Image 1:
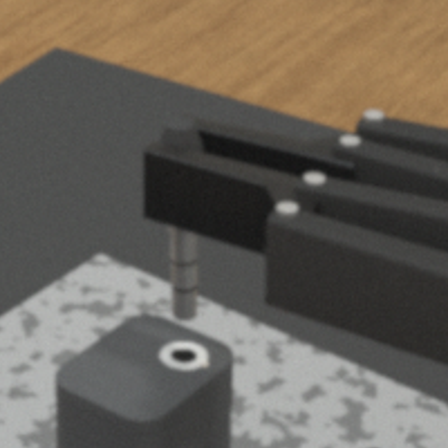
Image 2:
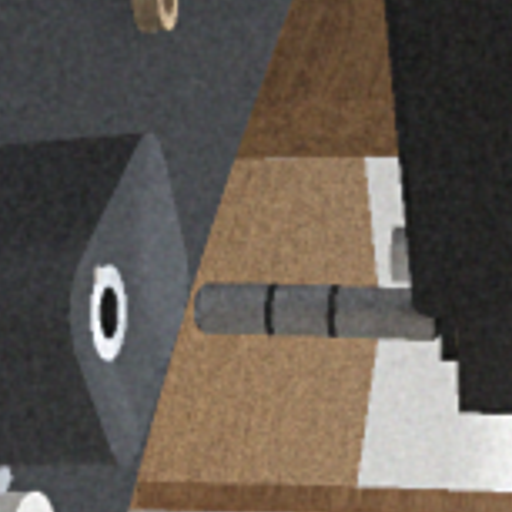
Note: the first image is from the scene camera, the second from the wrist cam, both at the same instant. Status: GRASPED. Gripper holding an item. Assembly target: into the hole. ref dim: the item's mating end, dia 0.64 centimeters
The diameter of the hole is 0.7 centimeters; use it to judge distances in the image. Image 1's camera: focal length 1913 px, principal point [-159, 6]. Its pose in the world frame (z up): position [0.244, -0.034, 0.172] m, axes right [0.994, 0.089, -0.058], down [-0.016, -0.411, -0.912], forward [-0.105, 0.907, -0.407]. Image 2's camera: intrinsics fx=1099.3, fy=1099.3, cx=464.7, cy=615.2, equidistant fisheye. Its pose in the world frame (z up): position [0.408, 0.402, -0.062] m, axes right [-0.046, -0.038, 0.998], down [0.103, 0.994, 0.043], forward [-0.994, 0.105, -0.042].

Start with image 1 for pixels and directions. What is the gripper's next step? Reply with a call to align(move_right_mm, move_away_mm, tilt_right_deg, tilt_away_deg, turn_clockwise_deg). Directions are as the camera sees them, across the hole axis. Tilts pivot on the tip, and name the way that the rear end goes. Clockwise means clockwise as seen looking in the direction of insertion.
align(-0.1, 0.3, 2, -1, 0)
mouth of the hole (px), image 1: [183, 355]
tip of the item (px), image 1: [185, 317]
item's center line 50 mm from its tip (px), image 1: [180, 140]
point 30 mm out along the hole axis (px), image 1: [185, 254]
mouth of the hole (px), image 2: [108, 312]
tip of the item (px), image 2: [198, 308]
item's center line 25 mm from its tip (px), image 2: [401, 313]
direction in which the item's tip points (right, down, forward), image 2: [-1.00, -0.06, 0.00]
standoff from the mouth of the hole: 11.8 mm
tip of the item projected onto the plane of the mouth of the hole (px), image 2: [108, 310]
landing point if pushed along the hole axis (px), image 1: [184, 356]
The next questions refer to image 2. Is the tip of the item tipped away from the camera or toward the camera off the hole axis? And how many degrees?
toward, 2°
